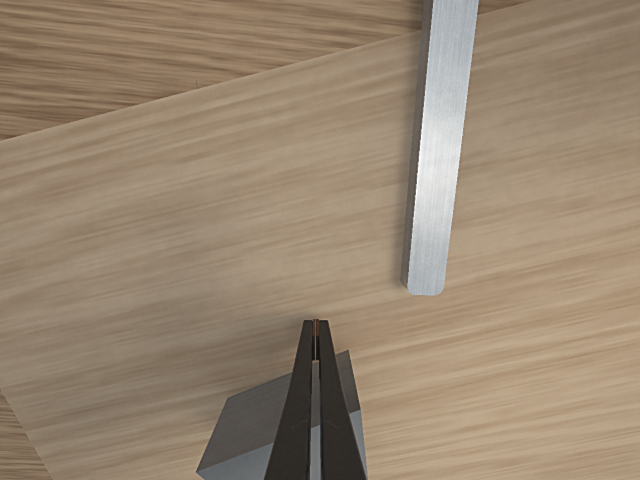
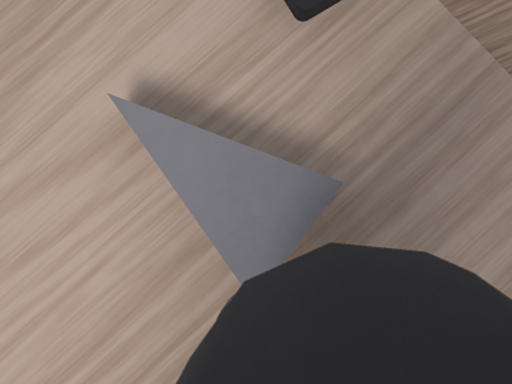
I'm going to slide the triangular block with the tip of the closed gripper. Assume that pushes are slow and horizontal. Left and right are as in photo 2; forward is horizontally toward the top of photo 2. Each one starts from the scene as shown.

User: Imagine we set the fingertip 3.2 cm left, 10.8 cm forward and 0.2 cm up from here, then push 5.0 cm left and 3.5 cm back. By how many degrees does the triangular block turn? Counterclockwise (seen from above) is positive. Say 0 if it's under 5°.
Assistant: 33

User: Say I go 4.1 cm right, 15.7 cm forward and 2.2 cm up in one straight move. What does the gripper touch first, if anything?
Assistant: The triangular block

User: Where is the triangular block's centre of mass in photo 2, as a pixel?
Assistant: (235, 194)

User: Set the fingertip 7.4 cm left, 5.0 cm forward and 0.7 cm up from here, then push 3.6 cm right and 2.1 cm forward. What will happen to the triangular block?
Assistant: It slides, and turns clockwise by about 20° (seen from above).

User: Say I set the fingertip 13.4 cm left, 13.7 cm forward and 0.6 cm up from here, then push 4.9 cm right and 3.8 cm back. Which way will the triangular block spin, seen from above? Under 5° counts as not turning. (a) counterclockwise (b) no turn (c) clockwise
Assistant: b
